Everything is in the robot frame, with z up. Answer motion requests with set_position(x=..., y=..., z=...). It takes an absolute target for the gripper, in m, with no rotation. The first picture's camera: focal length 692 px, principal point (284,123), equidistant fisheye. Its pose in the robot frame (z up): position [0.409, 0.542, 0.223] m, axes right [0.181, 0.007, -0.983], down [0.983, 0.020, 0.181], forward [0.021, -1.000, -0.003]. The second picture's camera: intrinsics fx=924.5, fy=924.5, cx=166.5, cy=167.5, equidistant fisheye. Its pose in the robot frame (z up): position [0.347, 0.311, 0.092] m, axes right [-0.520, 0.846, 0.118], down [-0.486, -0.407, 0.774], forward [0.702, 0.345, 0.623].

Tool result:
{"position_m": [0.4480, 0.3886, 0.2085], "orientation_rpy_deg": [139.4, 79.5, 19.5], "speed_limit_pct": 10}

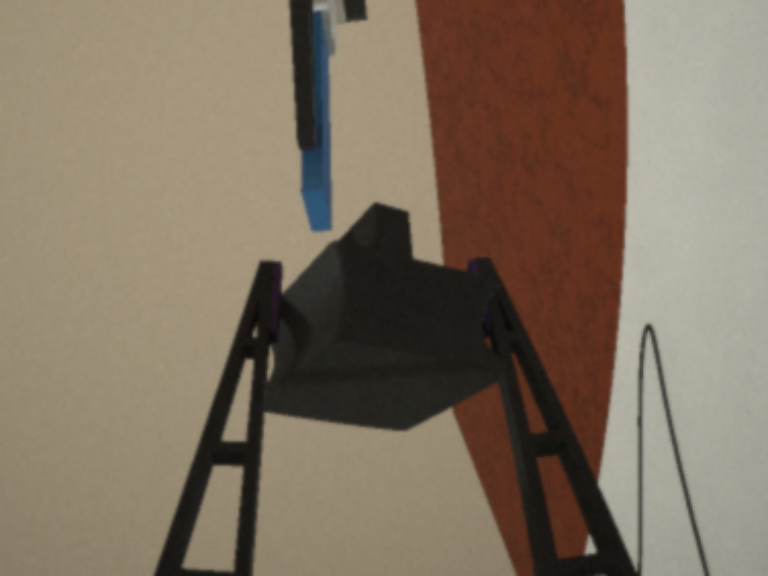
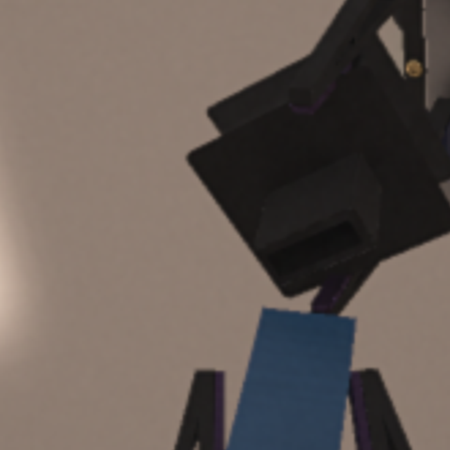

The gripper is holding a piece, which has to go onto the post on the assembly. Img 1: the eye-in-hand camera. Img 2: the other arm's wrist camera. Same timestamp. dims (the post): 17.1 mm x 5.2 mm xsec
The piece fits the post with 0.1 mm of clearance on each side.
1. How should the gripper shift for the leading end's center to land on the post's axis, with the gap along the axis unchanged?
set_position(x=0.4467, y=0.3871, z=0.2206)
